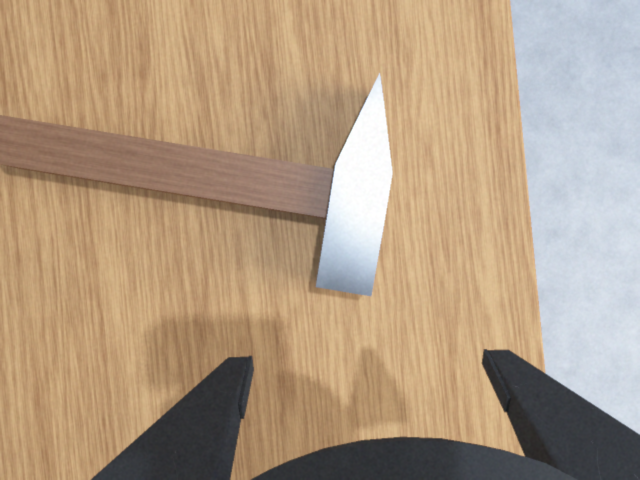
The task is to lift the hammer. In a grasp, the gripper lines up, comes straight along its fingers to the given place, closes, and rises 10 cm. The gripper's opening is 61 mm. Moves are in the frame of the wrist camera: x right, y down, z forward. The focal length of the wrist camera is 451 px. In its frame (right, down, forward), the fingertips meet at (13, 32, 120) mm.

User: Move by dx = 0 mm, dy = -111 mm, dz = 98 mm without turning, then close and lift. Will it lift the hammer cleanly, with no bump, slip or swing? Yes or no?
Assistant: No

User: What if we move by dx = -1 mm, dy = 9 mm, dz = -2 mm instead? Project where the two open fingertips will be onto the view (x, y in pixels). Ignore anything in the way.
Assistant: (247, 396) and (480, 390)

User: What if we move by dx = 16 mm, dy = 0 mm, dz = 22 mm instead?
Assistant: (314, 343) and (508, 337)
